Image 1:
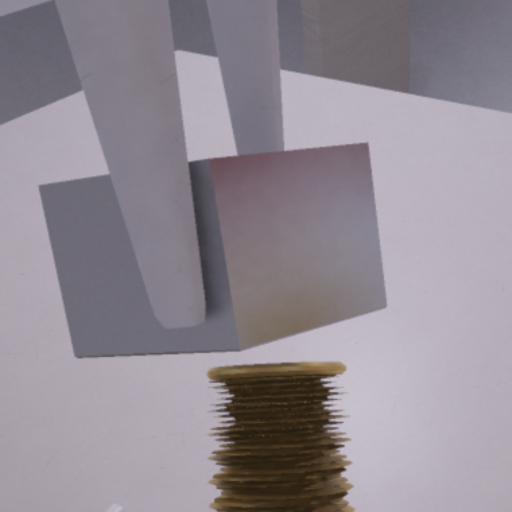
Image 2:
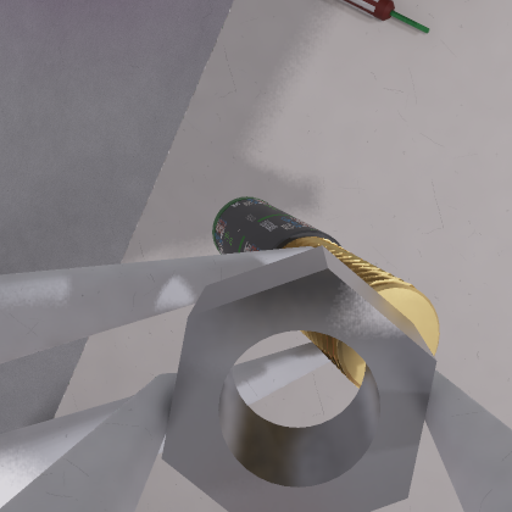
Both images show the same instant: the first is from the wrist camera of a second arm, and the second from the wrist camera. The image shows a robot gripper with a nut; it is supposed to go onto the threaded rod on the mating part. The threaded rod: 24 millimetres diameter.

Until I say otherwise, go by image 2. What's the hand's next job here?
Swing the nut's rear end 17° right, pivoting on its leading end. Shift the nut 21.7 mm right. Then push it straight on.
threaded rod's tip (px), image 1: [276, 365]
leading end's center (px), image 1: [232, 317]
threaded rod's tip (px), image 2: [391, 340]
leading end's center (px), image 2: [299, 362]
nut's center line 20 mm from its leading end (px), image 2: [299, 408]
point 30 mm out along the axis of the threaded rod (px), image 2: [472, 401]
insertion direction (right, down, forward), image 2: [-0.35, -0.10, 0.93]
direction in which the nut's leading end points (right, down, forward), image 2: [-0.05, -0.08, 1.00]
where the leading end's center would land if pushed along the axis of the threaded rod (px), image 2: [289, 351]
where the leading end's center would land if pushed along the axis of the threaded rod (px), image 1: [233, 361]
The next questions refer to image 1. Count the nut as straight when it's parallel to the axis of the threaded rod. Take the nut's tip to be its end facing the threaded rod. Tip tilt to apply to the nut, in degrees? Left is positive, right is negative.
+6°
